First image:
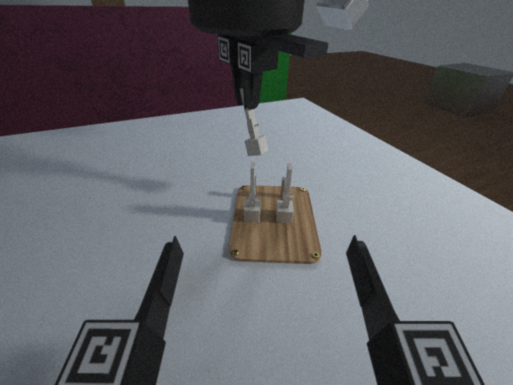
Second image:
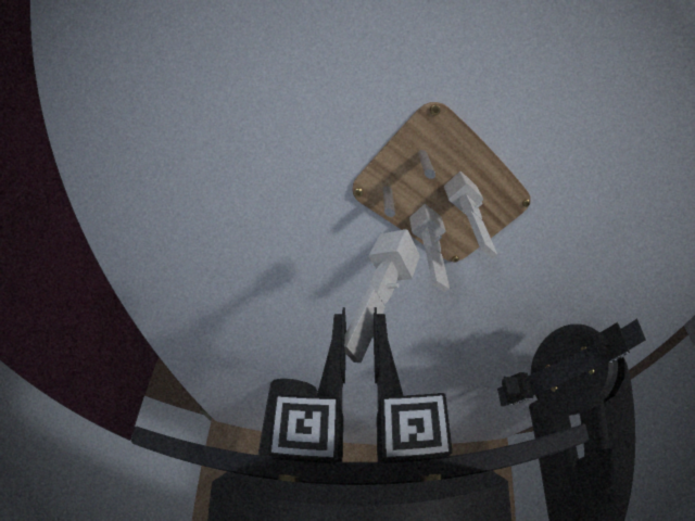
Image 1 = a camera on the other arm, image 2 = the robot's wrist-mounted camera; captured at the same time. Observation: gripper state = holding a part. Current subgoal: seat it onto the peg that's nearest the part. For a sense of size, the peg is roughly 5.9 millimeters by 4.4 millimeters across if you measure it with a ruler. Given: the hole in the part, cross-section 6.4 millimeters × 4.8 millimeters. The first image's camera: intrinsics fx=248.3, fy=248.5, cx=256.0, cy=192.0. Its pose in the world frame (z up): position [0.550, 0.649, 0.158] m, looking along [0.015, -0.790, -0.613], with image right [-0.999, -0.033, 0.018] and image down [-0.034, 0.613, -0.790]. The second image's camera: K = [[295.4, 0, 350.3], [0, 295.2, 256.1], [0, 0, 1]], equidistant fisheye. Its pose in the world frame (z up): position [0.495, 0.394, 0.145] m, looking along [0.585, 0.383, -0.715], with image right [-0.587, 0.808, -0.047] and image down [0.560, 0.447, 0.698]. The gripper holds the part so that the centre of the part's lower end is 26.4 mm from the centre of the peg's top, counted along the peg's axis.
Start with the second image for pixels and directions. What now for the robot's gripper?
Tilt the part's back end 20° to the right, pivoting on its leading end. Roll it 23° anticlockwise, as seen from its back end. Move the part 3.1 mm to the left and 1.8 mm further from the camera. Then push it straight on.
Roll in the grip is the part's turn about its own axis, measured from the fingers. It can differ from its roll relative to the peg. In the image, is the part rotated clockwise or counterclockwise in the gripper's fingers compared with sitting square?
counterclockwise
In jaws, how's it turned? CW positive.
-29°
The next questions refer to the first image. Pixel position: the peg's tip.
[253, 177]
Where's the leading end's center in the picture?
[258, 153]
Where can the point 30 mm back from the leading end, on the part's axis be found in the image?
[250, 118]
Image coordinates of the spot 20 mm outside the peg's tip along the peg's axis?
[254, 159]
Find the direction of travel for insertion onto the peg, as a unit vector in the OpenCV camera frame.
[-0.02, 0.79, 0.61]
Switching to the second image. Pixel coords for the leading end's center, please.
[400, 245]
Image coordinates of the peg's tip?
[389, 212]
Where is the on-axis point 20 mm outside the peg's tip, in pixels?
[392, 239]
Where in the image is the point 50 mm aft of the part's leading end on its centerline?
[355, 344]
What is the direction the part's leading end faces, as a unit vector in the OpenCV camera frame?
[0.39, -0.67, 0.63]
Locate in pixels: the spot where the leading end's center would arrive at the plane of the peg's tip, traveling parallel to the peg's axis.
[395, 209]
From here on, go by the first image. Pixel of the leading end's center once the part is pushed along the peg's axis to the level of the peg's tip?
[257, 178]
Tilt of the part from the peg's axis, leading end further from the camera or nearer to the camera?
Nearer
